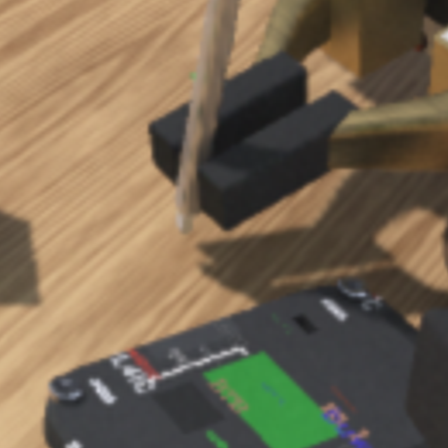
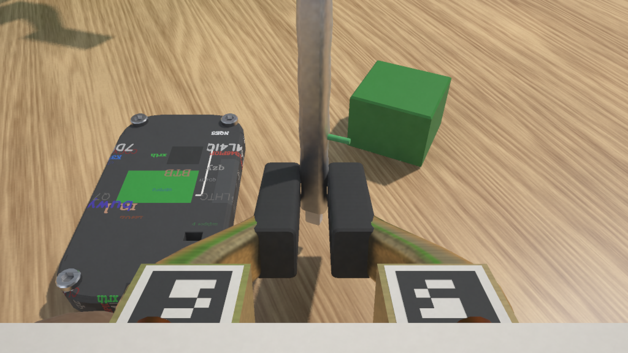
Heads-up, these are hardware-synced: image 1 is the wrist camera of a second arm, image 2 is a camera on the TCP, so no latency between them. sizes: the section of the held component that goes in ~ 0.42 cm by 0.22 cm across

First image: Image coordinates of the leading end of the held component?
(183, 228)
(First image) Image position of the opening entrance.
(305, 323)
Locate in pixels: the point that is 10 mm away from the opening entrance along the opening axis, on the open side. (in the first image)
(319, 282)
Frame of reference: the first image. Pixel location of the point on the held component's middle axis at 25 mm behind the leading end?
(202, 124)
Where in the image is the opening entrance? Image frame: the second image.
(192, 236)
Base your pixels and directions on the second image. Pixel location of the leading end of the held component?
(313, 221)
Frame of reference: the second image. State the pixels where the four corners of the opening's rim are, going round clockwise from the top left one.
(185, 232), (202, 232), (200, 240), (182, 240)
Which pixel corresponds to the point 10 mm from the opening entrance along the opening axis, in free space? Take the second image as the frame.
(185, 211)
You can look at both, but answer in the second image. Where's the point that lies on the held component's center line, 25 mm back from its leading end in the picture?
(314, 150)
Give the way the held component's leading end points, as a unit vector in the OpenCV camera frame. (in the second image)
[0.00, 0.75, 0.66]
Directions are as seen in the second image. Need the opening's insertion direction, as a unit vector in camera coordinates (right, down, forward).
[0.00, 0.72, 0.70]
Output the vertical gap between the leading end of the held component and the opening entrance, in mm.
0.6
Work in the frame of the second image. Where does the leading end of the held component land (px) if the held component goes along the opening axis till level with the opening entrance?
(313, 223)
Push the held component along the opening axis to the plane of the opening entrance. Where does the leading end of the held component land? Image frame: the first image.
(182, 230)
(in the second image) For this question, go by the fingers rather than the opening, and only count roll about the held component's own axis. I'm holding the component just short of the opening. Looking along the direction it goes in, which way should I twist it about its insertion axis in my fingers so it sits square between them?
Counterclockwise
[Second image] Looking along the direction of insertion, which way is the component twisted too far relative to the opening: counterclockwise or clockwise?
clockwise
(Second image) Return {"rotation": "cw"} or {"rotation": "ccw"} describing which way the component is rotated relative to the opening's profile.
{"rotation": "cw"}
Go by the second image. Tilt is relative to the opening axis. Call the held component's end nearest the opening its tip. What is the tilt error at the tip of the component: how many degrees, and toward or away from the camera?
2.7° toward the camera
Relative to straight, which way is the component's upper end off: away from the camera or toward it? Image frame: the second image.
Its upper end is off away from the camera.
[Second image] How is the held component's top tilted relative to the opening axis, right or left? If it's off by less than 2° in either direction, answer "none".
none
